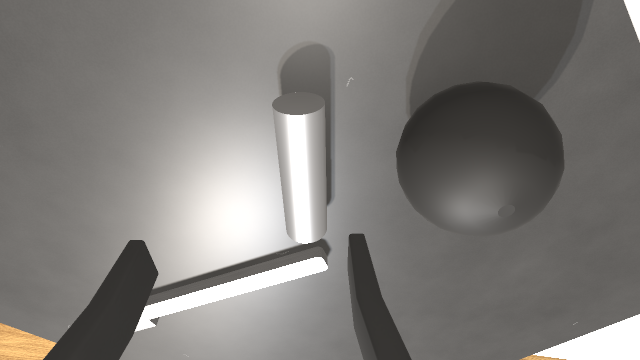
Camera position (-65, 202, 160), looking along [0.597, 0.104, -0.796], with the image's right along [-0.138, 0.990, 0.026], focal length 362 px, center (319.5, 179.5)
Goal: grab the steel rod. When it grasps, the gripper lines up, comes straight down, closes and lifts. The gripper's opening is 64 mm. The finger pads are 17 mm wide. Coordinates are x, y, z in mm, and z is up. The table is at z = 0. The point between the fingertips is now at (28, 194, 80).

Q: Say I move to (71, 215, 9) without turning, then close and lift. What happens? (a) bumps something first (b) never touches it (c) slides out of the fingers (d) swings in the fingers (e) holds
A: e

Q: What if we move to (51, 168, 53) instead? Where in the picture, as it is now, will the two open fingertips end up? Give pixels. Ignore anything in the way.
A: (116, 239) and (270, 234)

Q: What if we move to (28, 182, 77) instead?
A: (118, 248) and (312, 242)

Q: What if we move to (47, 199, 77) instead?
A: (176, 284) and (351, 279)

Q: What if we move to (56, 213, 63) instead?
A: (223, 273) and (377, 269)

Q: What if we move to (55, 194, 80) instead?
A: (161, 305) and (334, 300)

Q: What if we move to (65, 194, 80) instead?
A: (164, 321) and (330, 315)

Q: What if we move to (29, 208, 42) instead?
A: (219, 190) and (373, 186)

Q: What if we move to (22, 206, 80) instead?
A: (187, 247) and (387, 241)
